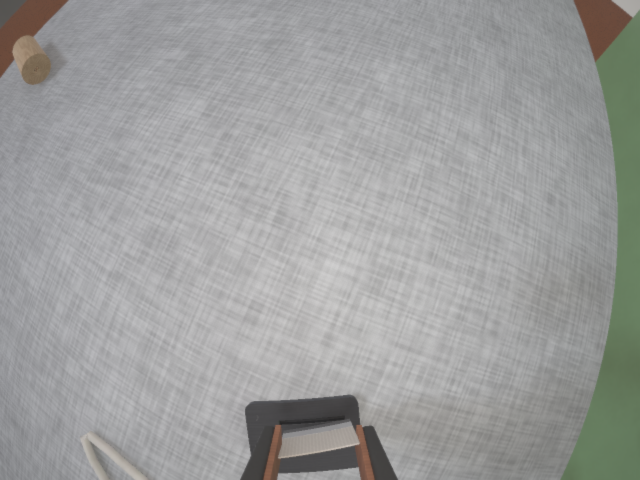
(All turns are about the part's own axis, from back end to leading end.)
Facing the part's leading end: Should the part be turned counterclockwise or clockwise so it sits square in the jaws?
Counterclockwise
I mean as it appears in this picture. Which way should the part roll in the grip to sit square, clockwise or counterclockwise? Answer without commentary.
Clockwise
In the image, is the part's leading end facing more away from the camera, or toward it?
Away
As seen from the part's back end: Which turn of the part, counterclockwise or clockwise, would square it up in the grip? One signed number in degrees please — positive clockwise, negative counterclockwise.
11
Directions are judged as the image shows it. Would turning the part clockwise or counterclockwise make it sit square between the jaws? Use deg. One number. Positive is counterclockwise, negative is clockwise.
-11
